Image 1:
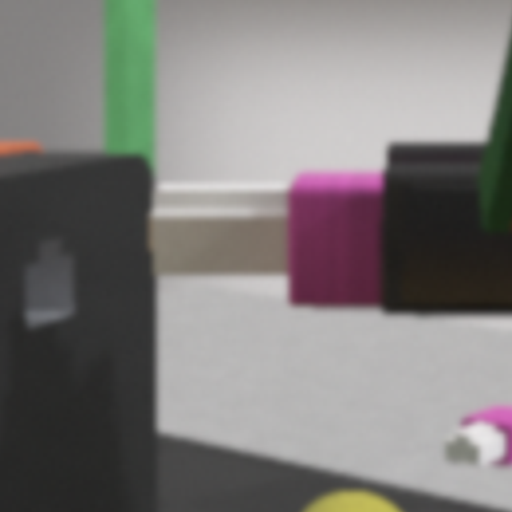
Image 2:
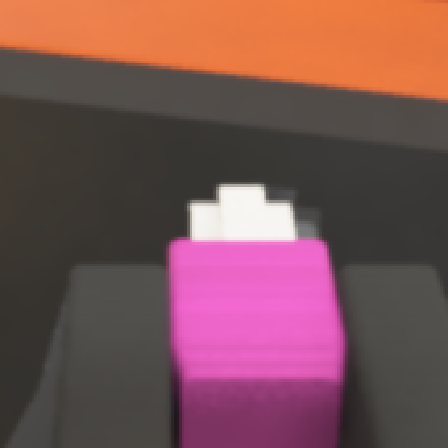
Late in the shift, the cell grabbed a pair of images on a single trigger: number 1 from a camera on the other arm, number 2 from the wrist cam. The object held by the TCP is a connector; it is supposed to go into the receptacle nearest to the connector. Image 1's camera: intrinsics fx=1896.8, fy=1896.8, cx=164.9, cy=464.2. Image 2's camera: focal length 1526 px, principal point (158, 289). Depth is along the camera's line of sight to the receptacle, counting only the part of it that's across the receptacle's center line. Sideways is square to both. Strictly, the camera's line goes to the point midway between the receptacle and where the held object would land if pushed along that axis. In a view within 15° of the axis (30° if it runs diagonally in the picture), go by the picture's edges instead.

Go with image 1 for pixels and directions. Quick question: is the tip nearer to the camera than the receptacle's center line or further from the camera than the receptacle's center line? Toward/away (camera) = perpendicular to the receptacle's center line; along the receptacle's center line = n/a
nearer
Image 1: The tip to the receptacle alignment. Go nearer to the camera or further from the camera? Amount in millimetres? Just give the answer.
further, 2.3 mm
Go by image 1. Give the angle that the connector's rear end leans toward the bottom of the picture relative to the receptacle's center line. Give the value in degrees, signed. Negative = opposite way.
-2.8
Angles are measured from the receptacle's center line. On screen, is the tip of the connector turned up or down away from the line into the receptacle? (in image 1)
down
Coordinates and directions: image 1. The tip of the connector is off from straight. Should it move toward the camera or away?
away
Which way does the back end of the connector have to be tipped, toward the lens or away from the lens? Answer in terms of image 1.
Toward the lens
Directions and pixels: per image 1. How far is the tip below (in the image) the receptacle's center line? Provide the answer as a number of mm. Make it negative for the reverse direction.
-6.6
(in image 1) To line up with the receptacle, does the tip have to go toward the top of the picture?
no
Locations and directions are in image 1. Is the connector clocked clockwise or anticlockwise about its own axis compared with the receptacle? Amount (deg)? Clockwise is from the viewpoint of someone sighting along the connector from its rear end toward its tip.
anticlockwise, 0.7°
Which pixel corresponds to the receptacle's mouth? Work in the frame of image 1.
(50, 290)
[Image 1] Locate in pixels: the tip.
(157, 237)
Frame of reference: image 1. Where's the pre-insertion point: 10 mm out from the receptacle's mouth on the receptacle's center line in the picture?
(129, 295)
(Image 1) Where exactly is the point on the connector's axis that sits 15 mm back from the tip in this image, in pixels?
(292, 237)
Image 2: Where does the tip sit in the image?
(239, 228)
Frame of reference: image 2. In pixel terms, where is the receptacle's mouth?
(272, 227)
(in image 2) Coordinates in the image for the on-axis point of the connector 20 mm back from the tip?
(248, 313)
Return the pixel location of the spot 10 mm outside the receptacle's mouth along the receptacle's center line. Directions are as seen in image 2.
(255, 264)
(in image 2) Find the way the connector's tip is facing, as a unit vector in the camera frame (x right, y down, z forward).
[0.00, -0.49, 0.87]
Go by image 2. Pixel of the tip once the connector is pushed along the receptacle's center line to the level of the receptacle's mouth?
(265, 178)
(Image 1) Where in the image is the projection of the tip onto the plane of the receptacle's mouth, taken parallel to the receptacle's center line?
(44, 232)
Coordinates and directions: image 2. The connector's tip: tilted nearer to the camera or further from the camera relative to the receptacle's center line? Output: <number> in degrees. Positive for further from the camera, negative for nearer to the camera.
+6.3
